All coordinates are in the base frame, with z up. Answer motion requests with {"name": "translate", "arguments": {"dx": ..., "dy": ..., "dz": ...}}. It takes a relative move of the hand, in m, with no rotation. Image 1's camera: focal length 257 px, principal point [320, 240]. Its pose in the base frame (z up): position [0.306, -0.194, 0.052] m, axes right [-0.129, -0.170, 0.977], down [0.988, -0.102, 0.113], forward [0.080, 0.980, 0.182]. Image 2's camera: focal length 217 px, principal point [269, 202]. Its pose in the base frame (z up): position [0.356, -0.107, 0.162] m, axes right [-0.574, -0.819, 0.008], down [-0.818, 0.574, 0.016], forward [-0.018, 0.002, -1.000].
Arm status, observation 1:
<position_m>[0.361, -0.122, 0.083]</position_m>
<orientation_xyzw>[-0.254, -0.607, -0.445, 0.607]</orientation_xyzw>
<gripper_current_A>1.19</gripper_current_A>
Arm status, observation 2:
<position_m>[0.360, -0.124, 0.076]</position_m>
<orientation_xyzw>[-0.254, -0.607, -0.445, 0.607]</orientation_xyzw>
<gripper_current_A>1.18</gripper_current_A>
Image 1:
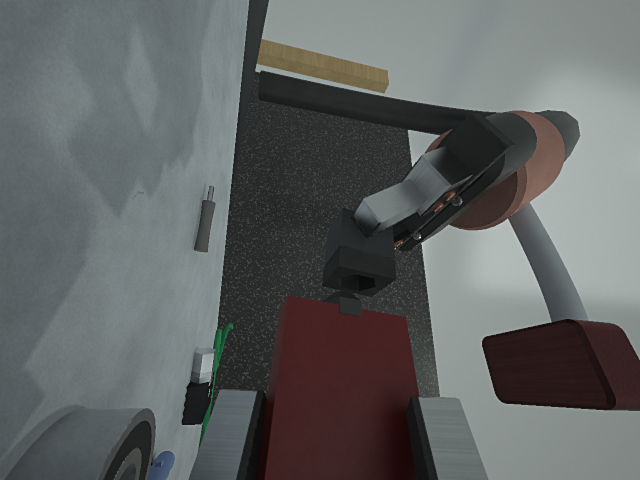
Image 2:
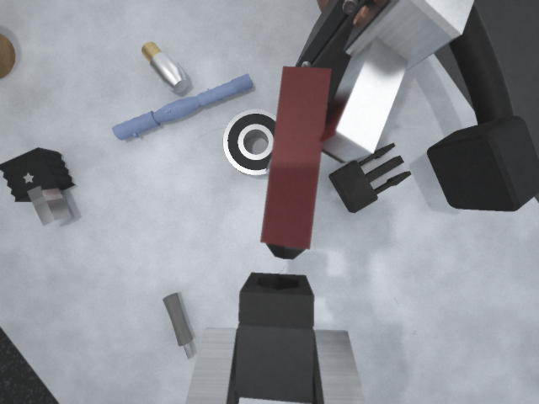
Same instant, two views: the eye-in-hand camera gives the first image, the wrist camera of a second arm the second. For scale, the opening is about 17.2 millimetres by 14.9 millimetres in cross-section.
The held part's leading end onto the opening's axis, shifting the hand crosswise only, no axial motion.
{"name": "translate", "arguments": {"dx": 0.002, "dy": 0.002, "dz": 0.007}}
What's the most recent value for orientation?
[-0.254, -0.607, -0.445, 0.607]
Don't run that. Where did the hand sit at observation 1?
[0.361, -0.122, 0.083]
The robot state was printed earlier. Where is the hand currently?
[0.360, -0.124, 0.076]
